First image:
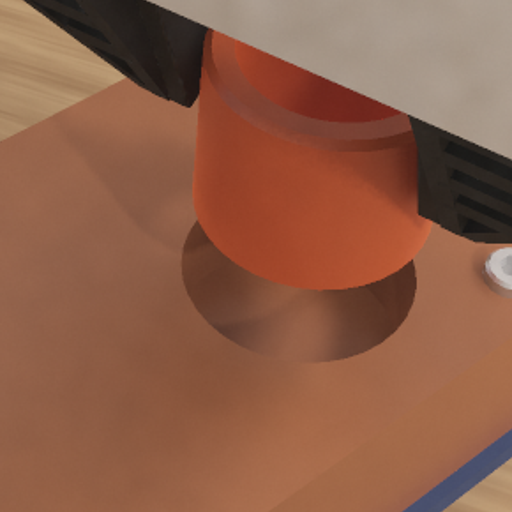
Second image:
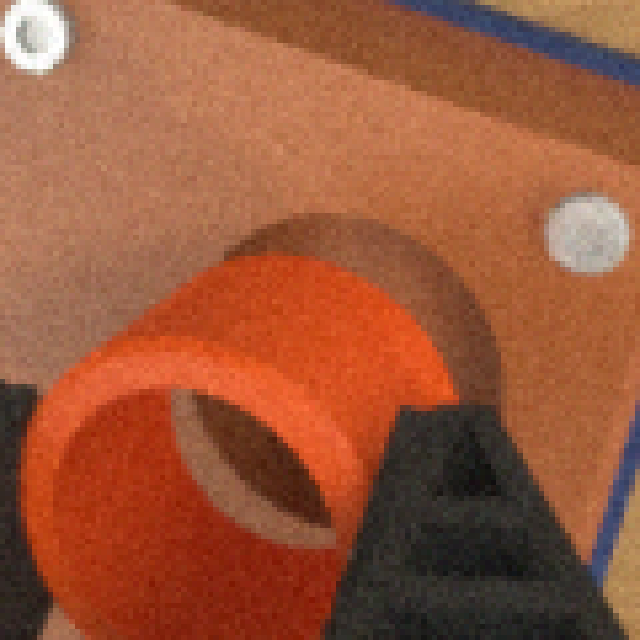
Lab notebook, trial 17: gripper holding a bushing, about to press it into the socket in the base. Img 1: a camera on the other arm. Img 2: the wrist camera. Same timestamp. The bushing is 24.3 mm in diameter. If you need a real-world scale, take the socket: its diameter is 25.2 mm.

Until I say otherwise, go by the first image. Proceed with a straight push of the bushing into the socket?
Yes. It's lined up and straight, so push it straight in.
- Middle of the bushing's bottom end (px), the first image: [312, 196]
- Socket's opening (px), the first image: [298, 267]
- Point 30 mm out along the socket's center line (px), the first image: [336, 54]
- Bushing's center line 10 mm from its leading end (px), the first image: [324, 125]
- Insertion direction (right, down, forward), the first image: [-0.02, 0.66, 0.75]
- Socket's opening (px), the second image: [341, 377]
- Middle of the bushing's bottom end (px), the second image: [294, 424]
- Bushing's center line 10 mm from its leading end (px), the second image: [244, 477]
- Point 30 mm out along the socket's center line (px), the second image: [193, 533]
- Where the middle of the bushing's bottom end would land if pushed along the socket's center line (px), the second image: [342, 374]
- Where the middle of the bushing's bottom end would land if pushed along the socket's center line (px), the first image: [299, 266]
